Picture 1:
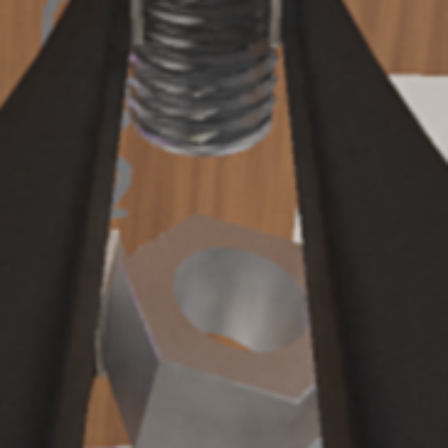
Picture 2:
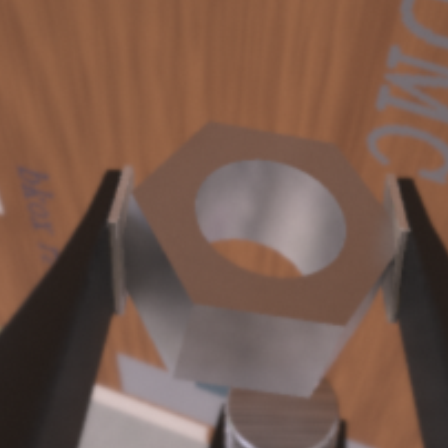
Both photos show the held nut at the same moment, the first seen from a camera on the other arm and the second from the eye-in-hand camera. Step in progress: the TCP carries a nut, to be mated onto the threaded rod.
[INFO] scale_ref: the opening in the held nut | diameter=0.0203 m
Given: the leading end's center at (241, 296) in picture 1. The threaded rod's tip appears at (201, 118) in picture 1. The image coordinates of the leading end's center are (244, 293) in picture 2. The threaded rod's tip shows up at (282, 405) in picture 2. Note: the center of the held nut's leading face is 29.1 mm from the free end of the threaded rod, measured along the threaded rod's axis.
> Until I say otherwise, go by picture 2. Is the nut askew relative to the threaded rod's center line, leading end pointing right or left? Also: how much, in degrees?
12° left
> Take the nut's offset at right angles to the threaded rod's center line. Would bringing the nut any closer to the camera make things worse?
No
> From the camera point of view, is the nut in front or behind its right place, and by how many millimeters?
Behind, 0.7 mm
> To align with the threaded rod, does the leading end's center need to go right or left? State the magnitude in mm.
6.6 mm right
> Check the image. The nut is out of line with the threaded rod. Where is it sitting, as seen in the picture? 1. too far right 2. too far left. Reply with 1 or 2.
2
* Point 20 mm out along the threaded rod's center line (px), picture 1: (197, 242)
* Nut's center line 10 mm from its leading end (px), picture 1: (225, 348)
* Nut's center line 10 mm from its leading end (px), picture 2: (259, 249)
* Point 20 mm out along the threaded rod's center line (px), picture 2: (287, 335)
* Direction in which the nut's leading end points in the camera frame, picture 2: [-0.21, 0.66, 0.73]
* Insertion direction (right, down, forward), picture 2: [-0.01, 0.68, 0.74]
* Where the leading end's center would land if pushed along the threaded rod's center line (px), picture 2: (243, 399)
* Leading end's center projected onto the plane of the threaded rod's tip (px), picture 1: (251, 120)
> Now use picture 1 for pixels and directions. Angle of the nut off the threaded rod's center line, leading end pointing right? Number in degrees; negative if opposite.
+11
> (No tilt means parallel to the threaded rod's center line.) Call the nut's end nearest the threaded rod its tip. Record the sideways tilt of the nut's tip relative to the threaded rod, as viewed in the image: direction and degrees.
Right, 11°
